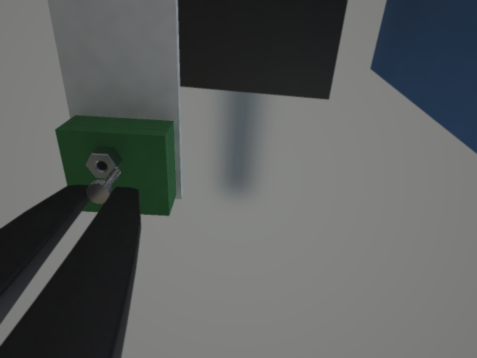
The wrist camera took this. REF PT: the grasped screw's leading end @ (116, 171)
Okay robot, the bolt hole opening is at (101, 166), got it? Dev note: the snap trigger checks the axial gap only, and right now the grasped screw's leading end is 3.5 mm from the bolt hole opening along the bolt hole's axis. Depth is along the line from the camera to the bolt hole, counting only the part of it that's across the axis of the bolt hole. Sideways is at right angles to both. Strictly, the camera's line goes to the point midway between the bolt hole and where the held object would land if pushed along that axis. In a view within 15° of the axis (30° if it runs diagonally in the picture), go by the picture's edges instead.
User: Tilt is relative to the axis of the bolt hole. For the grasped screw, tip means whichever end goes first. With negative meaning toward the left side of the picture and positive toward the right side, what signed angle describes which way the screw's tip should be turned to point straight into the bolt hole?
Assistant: -3°
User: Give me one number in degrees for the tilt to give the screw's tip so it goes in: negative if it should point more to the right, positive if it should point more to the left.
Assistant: +3°
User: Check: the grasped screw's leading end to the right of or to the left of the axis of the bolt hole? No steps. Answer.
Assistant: right
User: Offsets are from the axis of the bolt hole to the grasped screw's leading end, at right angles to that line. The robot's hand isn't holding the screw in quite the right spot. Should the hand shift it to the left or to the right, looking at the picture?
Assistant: It should shift it to the left.
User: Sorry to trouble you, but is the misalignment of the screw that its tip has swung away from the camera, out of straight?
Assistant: Yes
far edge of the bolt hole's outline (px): (98, 170)
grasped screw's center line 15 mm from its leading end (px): (100, 190)
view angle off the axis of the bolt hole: 35 degrees
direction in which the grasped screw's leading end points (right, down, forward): [0.00, -0.41, 0.91]
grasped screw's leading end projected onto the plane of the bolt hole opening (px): (120, 167)
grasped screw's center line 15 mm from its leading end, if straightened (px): (100, 194)
